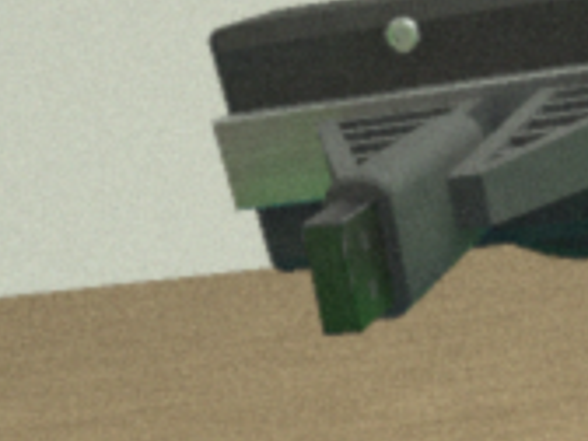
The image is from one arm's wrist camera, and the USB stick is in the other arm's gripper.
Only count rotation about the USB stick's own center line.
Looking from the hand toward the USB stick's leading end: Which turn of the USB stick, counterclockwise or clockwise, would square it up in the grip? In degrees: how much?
4 deg clockwise
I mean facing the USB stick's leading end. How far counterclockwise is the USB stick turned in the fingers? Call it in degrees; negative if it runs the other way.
-4
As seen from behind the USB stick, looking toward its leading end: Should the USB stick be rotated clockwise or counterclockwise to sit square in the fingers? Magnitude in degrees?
4 deg clockwise
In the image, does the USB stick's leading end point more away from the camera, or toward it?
toward
